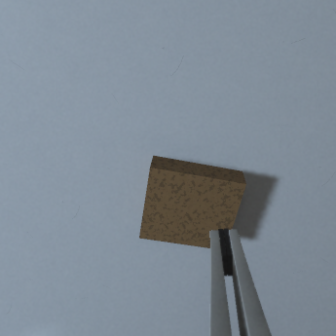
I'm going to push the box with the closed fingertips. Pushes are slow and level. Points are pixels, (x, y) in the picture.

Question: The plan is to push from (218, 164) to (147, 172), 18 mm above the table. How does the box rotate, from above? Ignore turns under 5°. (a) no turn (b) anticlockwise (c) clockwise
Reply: b
